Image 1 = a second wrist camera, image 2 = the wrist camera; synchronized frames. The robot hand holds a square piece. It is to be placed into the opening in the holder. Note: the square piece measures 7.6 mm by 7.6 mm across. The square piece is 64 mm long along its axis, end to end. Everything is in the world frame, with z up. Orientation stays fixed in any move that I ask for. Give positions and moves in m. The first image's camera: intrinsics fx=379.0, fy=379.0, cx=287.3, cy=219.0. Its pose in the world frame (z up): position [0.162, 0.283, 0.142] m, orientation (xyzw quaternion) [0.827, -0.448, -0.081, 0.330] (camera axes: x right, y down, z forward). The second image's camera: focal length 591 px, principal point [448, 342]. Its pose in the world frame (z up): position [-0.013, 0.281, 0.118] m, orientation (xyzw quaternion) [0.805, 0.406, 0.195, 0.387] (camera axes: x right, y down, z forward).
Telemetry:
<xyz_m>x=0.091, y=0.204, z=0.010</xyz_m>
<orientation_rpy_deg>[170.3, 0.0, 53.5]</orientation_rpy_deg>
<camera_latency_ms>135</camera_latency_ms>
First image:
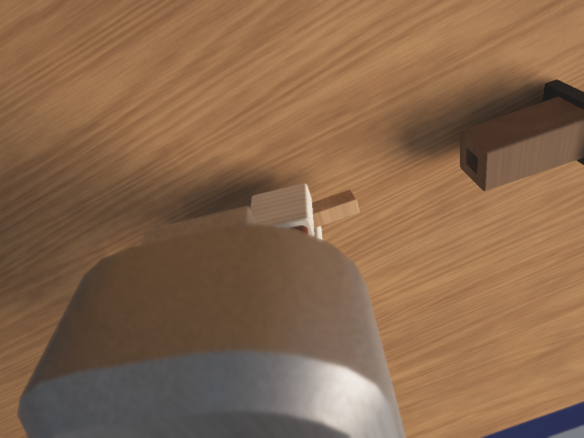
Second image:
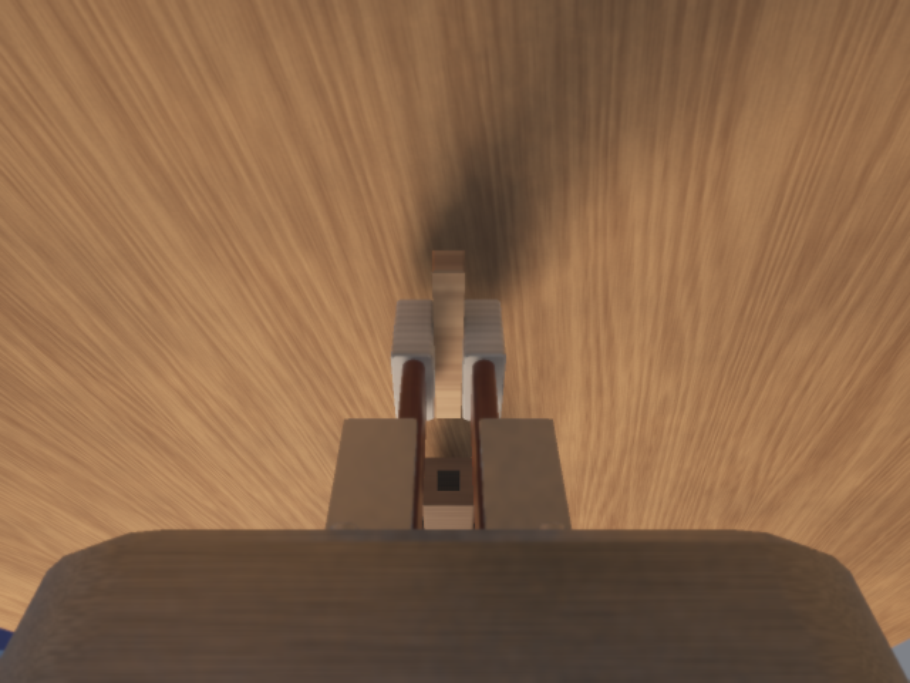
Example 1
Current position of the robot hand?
x=0.091, y=0.204, z=0.010

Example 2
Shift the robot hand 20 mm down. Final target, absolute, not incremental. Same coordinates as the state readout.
x=0.091, y=0.204, z=-0.010
